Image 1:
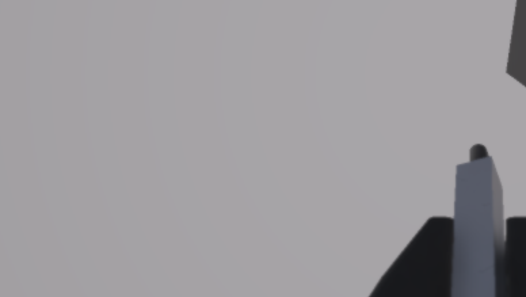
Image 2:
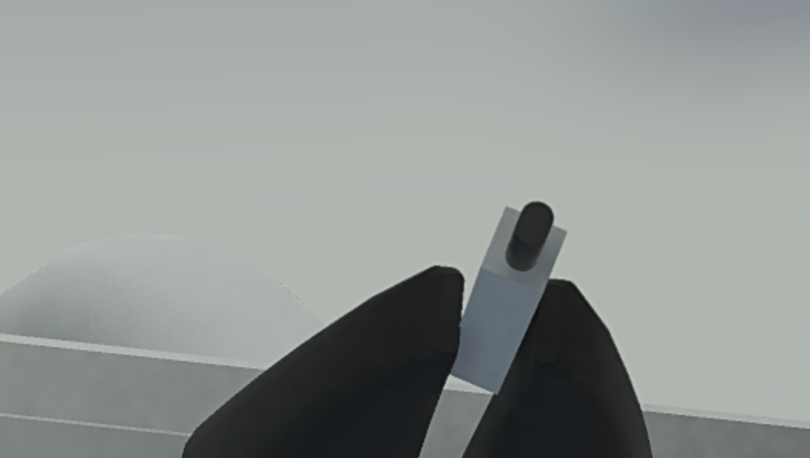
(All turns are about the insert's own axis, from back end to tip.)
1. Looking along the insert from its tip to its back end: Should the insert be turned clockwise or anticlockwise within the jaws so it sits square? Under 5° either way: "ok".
Anticlockwise
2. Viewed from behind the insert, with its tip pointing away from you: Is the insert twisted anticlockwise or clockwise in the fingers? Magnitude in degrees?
17° anticlockwise
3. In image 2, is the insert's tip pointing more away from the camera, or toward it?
Toward
